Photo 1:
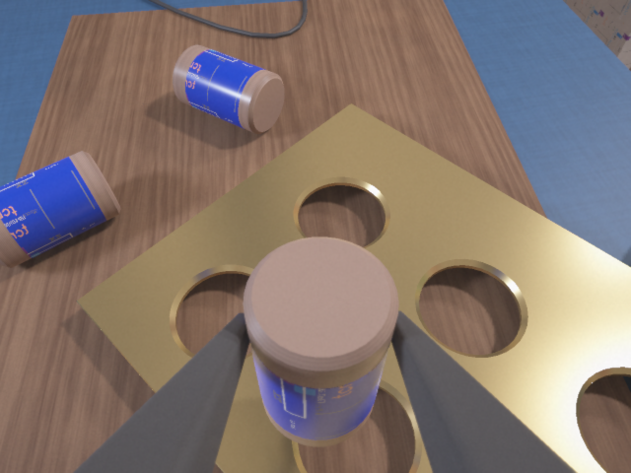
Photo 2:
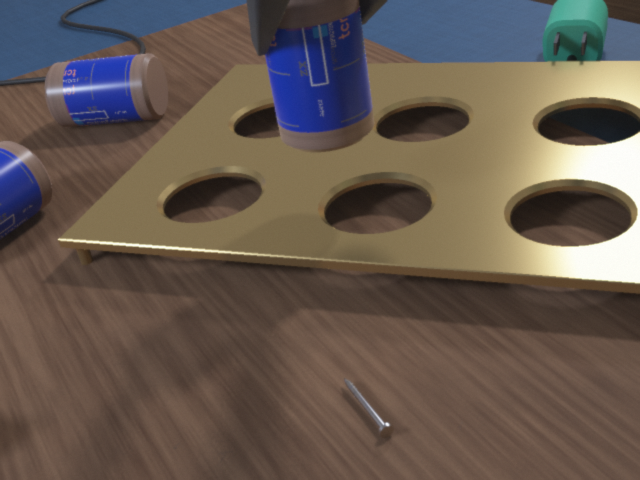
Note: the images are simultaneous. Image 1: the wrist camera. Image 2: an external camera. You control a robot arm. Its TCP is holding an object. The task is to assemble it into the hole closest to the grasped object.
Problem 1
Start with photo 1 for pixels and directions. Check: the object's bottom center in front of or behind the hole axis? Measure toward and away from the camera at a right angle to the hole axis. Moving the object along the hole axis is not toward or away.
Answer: Behind
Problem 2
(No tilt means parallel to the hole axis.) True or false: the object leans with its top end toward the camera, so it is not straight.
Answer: False
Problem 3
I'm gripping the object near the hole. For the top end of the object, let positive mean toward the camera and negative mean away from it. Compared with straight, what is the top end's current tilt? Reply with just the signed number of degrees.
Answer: -2
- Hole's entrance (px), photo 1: [356, 436]
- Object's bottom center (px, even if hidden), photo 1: [318, 390]
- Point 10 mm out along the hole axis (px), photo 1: [358, 428]
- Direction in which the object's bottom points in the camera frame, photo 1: [-0.01, 0.62, 0.78]
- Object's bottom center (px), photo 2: [328, 134]
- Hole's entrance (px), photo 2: [376, 201]
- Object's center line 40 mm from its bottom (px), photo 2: [311, 26]
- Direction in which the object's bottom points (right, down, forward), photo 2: [0.15, 0.86, 0.50]
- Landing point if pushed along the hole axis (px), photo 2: [339, 206]
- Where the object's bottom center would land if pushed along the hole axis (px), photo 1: [319, 419]
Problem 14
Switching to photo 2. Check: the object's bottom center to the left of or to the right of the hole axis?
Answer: Left
